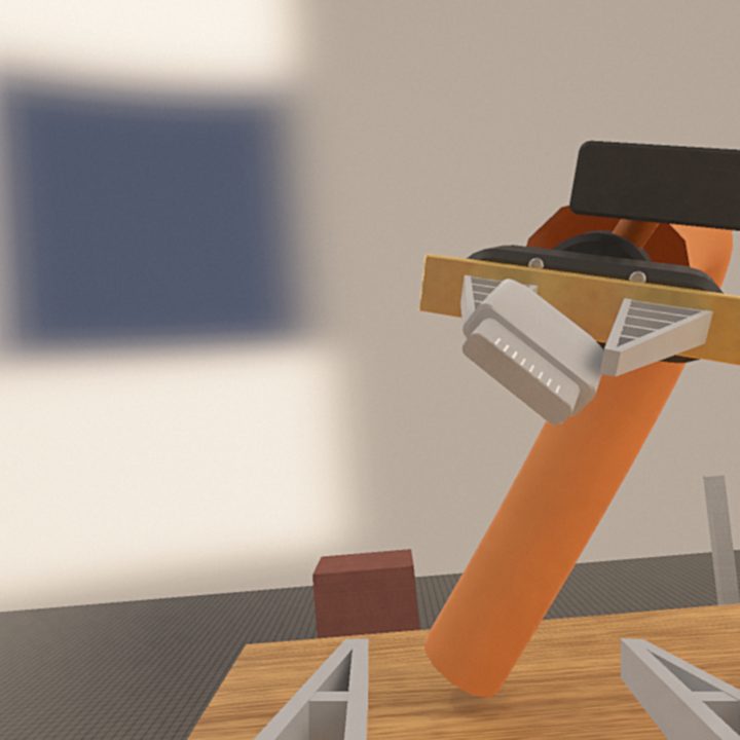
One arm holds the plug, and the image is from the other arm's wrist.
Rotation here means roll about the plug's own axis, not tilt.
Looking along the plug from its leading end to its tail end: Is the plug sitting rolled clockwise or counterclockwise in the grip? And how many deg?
Clockwise, 31 deg
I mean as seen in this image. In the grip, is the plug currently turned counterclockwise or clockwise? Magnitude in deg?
Clockwise, 31 deg
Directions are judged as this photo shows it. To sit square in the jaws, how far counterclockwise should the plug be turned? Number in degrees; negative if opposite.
31
